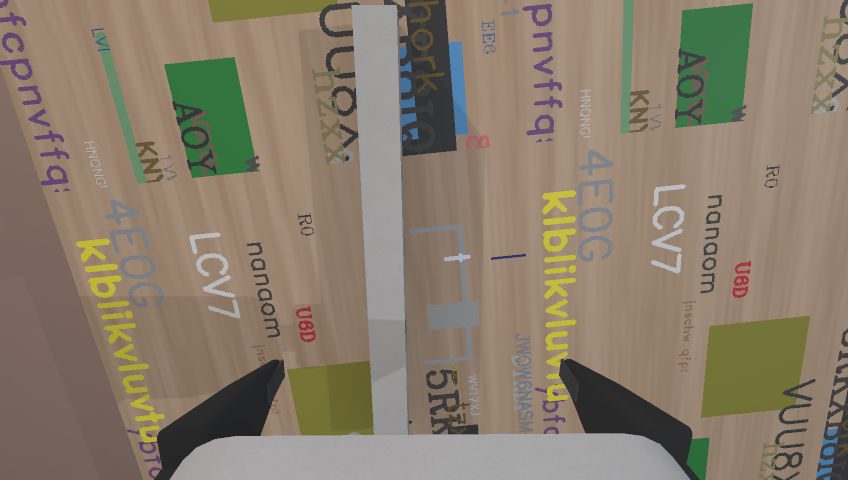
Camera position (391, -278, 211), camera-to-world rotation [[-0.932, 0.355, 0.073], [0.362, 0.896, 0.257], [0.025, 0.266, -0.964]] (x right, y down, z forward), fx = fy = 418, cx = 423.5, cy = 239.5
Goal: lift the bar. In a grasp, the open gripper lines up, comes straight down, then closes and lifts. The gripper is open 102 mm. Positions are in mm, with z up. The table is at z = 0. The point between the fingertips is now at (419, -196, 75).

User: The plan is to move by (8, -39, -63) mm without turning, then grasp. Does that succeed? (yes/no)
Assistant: yes
